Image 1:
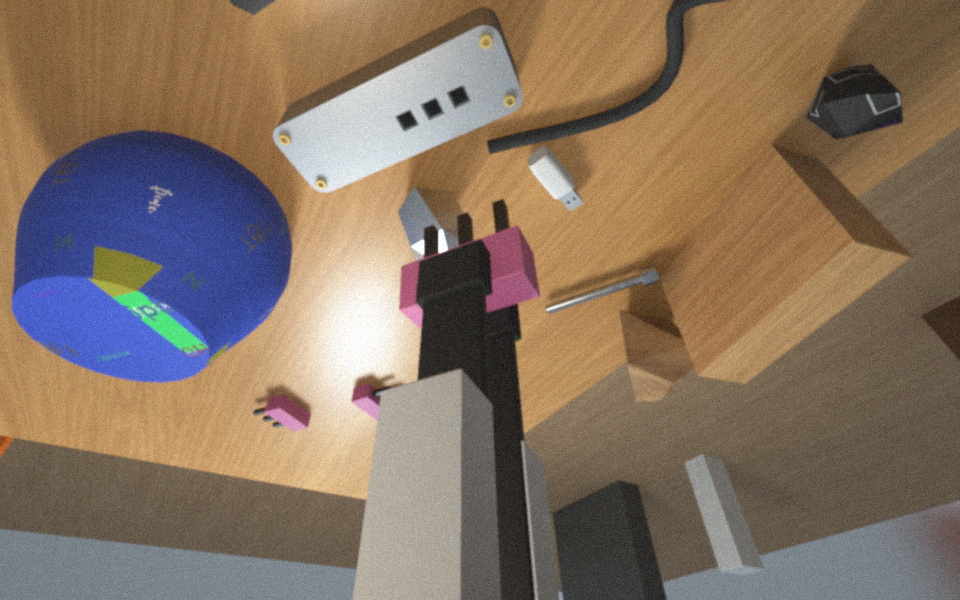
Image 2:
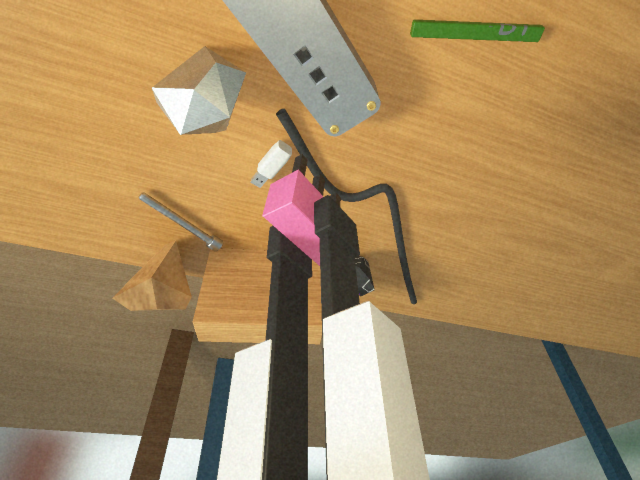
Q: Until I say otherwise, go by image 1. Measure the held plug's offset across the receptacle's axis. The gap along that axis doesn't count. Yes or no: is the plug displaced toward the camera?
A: No

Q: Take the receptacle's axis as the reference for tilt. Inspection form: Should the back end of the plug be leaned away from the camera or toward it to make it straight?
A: The back end should be leaned 7° toward the camera.

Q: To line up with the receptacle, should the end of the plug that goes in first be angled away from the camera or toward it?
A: away

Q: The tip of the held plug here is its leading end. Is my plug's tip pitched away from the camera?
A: No.

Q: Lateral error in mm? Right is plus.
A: 13.3 mm
